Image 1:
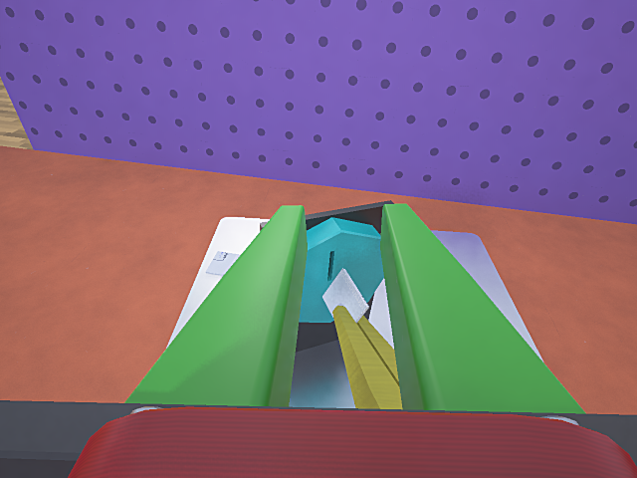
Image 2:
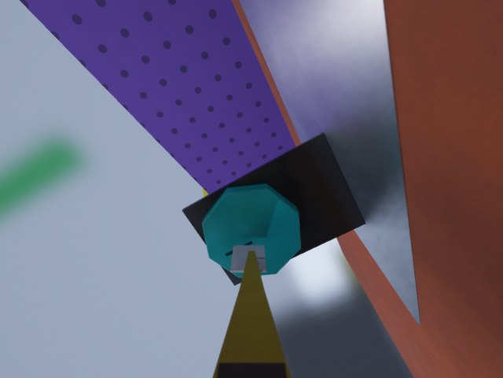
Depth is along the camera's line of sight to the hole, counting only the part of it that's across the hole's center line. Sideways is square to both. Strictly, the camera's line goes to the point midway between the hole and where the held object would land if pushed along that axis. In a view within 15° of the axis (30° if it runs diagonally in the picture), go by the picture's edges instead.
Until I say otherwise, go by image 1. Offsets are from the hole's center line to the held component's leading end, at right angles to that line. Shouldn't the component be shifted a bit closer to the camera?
Yes

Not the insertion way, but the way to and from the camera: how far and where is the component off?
8.8 mm too far from the camera

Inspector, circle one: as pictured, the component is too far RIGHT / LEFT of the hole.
Left

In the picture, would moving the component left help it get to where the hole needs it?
No

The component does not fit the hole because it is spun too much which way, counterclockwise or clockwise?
clockwise
